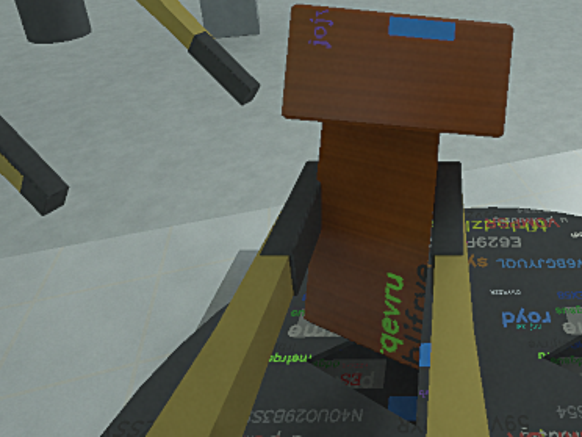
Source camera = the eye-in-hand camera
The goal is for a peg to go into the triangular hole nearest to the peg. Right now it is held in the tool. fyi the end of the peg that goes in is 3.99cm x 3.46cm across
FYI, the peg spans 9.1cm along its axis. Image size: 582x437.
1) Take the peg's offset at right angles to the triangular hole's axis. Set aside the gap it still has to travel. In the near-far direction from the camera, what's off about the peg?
It's too near the camera.
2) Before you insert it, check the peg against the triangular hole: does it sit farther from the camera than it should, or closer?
Closer
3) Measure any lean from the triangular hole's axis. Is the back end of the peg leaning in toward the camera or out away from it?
away
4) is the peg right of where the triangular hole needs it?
yes
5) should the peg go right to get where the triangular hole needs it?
no
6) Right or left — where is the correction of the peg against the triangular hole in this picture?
Left
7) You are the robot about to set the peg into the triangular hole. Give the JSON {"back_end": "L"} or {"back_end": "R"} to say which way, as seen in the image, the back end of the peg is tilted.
{"back_end": "R"}
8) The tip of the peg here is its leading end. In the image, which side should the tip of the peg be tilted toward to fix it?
Right
